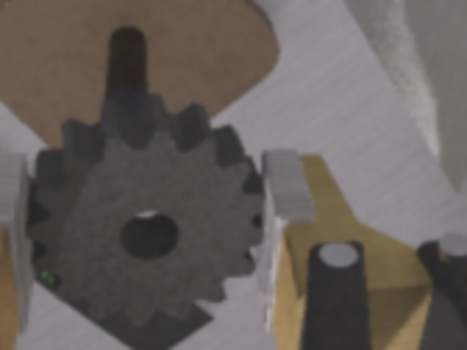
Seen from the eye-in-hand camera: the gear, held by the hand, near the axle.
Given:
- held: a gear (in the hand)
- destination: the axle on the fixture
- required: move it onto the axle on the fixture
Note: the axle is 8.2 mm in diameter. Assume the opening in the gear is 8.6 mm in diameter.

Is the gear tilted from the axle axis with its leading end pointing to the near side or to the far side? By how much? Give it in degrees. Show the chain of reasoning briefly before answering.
Leading end at (142,194)
10 mm back along its center line: (149,232)
If it were straight, that would be at (142,232)
The difference has a component of 0.2 px to the near side
At about 5.49 px/mm, that's 0.2 / 5.49 = 0.0 mm
Its tail end leans asin(0.0 / 10) = 0° that way
Final answer: 0 degrees

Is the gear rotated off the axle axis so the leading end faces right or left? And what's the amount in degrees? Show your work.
Leading end at (142,194)
10 mm back along its center line: (149,232)
If it were straight, that would be at (142,232)
The difference has a component of 6.3 px right
At about 7.02 px/mm, that's 6.3 / 7.02 = 0.9 mm
Its tail end leans asin(0.9 / 10) = 5° that way, so its leading end points left
Final answer: Left, 5 degrees

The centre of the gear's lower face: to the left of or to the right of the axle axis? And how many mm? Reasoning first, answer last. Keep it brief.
Leading end at (142,194), axle at (126,106)
Gap along the axis ≈ 30.0 mm
Pushed straight on, it lands at (142,102)
Its miss has a component of 15.8 px right
Scale that way ≈ 5.45 px/mm
Offset = 15.8 / 5.45 = 2.9 mm
Final answer: Right, 2.9 mm
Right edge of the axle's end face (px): (148,106)
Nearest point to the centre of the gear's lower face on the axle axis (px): (123,198)
